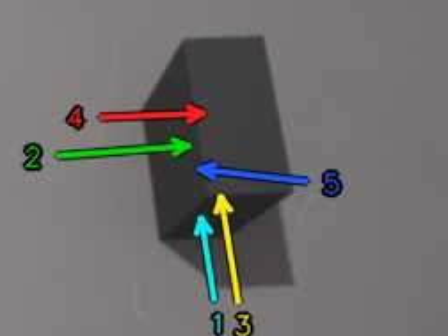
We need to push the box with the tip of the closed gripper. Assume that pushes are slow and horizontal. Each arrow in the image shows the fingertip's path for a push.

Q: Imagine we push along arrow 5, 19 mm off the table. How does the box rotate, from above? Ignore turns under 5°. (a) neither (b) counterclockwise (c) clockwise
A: c

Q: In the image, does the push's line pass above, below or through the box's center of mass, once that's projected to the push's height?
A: Below it

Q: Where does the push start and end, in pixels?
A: From (306, 181) to (200, 169)
